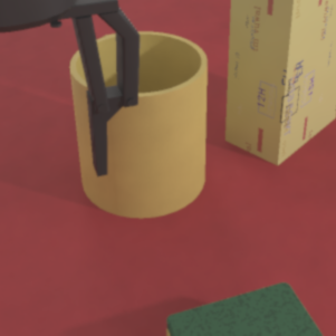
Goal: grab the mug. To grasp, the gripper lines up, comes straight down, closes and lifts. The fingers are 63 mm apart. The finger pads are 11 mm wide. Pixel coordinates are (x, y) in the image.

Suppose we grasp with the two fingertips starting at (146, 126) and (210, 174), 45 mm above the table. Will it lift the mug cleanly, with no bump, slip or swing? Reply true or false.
true
